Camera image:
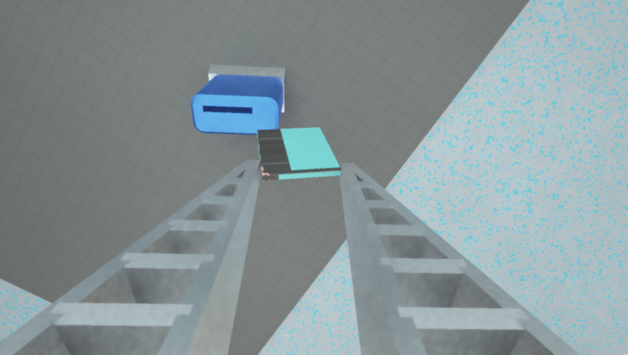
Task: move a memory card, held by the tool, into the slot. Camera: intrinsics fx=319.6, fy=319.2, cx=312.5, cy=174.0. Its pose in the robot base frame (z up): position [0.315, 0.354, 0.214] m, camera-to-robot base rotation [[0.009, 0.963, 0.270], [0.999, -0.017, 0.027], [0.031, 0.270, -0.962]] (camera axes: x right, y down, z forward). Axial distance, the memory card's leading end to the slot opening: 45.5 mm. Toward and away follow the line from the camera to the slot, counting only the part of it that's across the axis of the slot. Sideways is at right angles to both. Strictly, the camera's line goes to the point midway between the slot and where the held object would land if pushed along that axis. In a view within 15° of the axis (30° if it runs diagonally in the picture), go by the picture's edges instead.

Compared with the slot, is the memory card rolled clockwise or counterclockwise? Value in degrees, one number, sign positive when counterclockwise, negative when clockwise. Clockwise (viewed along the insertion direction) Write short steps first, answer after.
Across its leading end, its midline runs from (257, 132) to (319, 129)
Matched to the slot, that would run from (257, 131) to (319, 129)
So it's rolled about 0°
Final answer: 0
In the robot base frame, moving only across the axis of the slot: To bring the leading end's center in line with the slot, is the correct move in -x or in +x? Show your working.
Move right ≈ -27.7 mm, along [0.42, 0.90, -0.10]
Move away from the camera ≈ 20.8 mm, along [0.87, -0.43, -0.23]
x: -27.7 × 0.42 + 20.8 × 0.87 = 6.5 mm
Final answer: +x
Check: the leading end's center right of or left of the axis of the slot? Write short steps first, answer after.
Leading end at (288, 130), slot at (227, 109)
Gap along the axis ≈ 45.5 mm
Pushed straight in, it lands at (292, 96)
Its miss has a component of 55.7 px right
Scale that way ≈ 2.01 px/mm
Offset = 55.7 / 2.01 = 27.7 mm
Final answer: right
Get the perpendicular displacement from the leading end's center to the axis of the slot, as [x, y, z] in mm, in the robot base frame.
[6.6, -33.9, -2.2]
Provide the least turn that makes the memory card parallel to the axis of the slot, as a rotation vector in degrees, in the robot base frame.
[10, -3, -3]
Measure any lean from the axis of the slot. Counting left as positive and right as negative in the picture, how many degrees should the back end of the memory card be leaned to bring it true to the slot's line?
10°
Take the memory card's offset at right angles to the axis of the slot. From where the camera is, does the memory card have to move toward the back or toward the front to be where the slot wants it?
back
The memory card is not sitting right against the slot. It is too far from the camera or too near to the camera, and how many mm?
Too near to the camera, by 20.8 mm.
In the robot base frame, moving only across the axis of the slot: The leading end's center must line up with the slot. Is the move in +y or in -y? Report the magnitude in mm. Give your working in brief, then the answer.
Move right ≈ -27.7 mm, along [0.42, 0.90, -0.10]
Move away from the camera ≈ 20.8 mm, along [0.87, -0.43, -0.23]
y: -27.7 × 0.9 + 20.8 × -0.43 = -33.9 mm
Final answer: 33.9 mm -y
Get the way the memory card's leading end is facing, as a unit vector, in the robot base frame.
[-0.29, -0.16, -0.94]
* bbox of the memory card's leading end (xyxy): [256, 127, 319, 134]
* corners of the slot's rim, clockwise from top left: (202, 105), (251, 107), (252, 113), (203, 112)
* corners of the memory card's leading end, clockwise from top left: (256, 129), (319, 127), (319, 132), (257, 134)
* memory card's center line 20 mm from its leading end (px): (296, 156)
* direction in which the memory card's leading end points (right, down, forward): [-0.20, -0.53, 0.82]
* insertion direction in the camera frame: [-0.02, -0.50, 0.86]
